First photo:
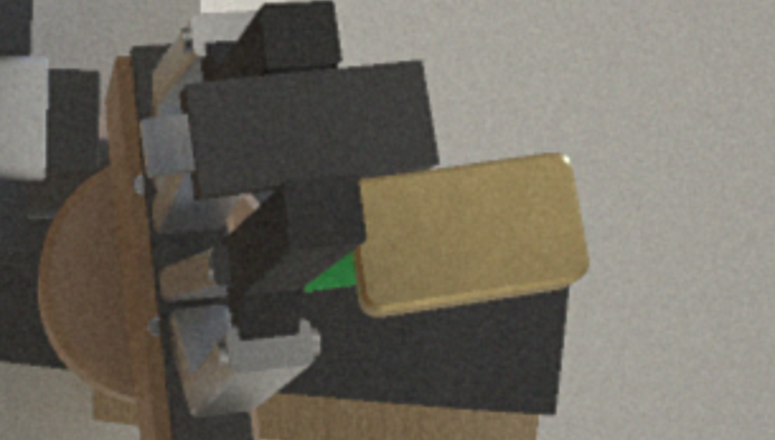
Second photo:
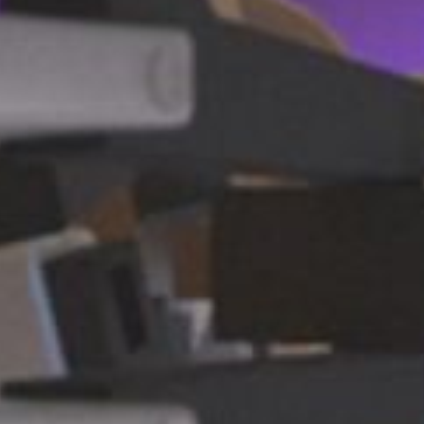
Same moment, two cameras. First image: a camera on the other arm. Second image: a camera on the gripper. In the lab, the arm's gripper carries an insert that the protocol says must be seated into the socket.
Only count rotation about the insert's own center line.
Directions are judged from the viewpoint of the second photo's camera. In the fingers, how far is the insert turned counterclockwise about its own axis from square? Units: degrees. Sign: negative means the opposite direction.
4
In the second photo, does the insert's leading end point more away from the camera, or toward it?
Away
